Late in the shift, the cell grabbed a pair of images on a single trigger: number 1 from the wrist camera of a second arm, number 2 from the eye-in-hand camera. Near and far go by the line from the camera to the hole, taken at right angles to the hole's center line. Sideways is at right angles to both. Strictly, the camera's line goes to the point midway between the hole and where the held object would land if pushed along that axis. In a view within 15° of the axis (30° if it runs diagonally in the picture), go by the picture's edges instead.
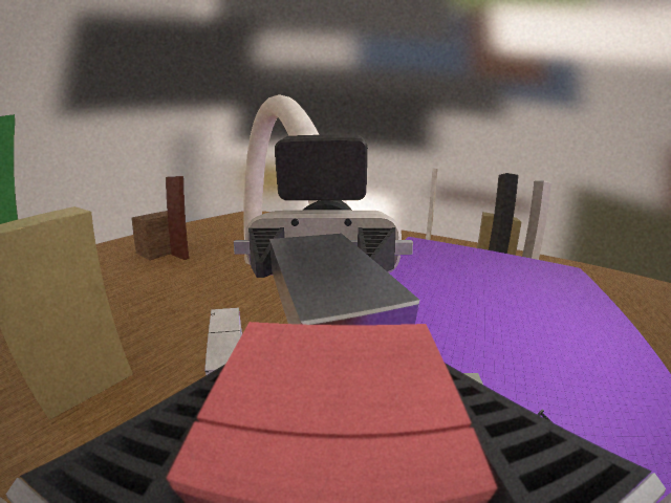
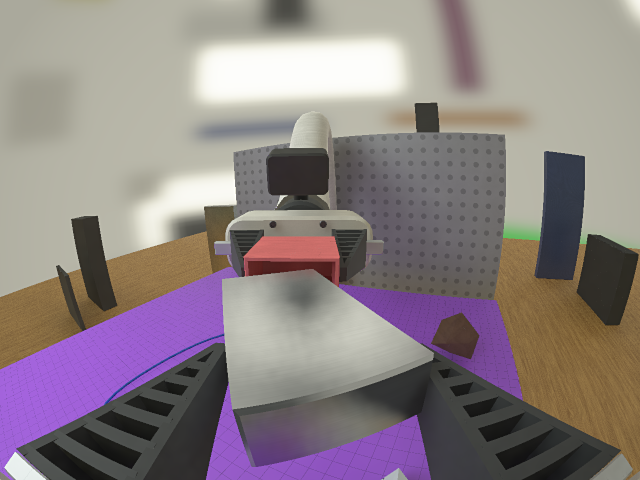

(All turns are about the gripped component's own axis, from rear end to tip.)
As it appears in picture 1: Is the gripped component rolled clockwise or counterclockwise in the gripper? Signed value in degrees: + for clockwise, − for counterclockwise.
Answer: 2.1
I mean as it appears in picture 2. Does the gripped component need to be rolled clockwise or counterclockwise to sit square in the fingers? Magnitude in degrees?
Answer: clockwise, 2.1°
